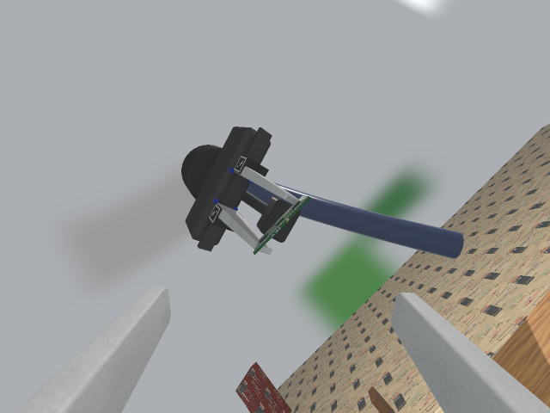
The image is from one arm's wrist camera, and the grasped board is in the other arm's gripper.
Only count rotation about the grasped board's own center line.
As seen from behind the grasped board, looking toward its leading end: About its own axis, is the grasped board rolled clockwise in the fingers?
no
